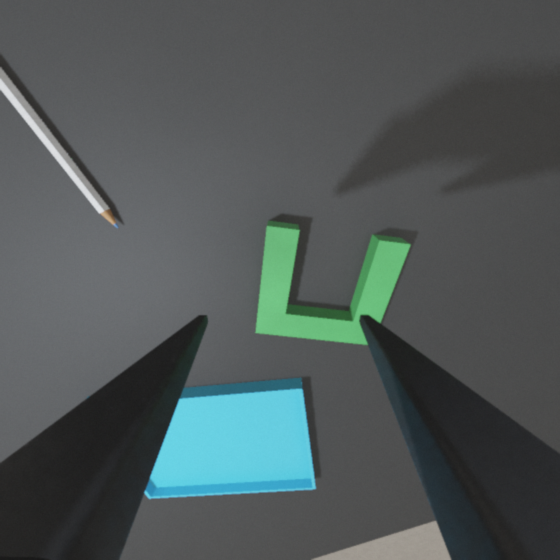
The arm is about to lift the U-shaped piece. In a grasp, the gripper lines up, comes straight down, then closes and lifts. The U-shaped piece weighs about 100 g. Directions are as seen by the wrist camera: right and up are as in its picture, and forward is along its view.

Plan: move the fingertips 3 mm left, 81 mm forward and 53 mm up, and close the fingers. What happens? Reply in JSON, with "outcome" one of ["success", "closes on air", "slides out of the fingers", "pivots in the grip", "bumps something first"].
{"outcome": "success"}

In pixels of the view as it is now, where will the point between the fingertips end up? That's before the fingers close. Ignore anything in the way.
(278, 234)

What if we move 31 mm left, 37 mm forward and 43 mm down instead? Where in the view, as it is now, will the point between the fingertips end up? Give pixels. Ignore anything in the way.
(231, 379)

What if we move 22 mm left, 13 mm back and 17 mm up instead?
(228, 281)

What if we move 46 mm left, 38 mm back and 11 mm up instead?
(131, 302)

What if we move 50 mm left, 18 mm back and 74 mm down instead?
(152, 521)

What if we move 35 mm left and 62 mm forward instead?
(232, 304)

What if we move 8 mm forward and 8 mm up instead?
(283, 299)

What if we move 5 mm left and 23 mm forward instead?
(273, 311)

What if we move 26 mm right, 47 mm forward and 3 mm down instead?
(322, 311)
